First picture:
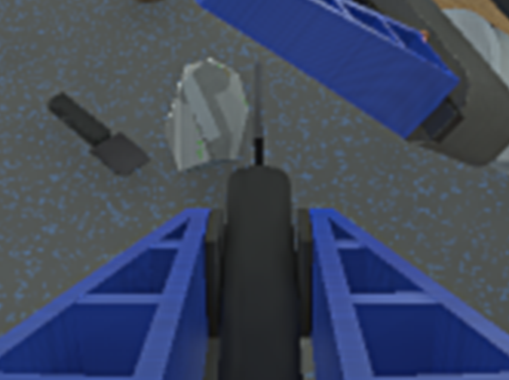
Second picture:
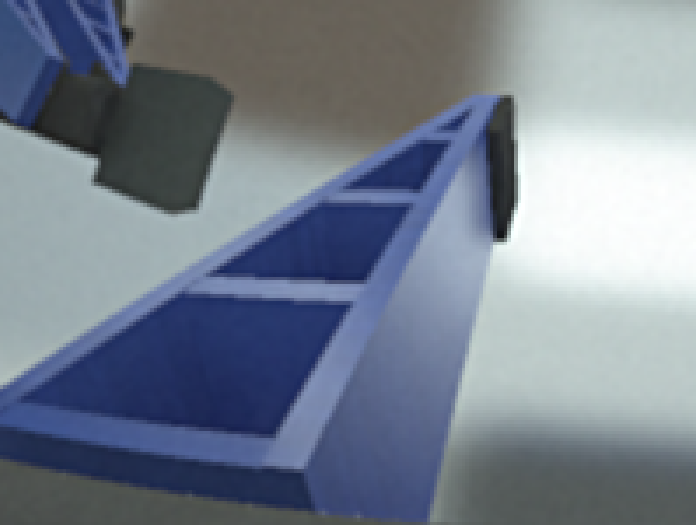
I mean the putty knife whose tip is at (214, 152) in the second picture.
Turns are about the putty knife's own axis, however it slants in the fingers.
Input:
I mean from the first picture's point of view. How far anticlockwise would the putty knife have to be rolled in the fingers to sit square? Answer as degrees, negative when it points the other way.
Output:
0
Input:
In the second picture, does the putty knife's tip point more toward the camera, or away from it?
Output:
Toward
